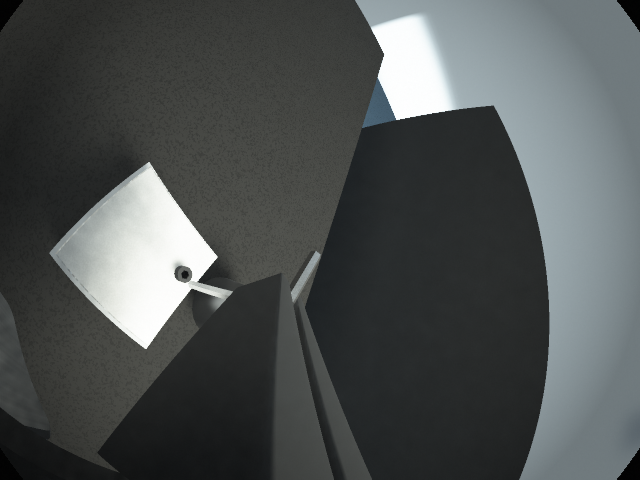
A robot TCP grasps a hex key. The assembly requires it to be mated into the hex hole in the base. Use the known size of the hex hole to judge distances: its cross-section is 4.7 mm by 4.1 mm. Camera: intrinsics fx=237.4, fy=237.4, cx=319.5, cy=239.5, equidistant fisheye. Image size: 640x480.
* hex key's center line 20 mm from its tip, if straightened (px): [210, 290]
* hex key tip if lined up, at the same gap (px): [198, 277]

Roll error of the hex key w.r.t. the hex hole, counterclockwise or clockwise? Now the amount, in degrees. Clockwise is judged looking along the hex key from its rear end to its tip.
Unclear from this view: somewhere between 8° clockwise and 27° counterclockwise. A closer look or another angle would help.
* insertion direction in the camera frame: [-0.82, 0.03, 0.58]

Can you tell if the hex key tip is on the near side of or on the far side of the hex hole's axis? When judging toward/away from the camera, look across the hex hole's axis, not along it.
near side

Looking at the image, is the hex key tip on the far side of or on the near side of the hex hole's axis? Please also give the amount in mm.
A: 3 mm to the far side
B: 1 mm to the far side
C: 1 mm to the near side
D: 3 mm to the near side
D
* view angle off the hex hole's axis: 23°
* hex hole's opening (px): [185, 274]
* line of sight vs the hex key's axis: 25°
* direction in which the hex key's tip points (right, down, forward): [-0.82, 0.03, 0.58]
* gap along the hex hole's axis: 18 mm
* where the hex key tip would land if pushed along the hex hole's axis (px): [178, 280]
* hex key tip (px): [191, 284]

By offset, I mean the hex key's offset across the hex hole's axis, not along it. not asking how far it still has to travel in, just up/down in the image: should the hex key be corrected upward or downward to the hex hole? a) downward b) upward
b

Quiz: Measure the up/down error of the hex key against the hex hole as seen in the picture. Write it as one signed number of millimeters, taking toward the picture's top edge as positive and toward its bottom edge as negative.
-4 mm
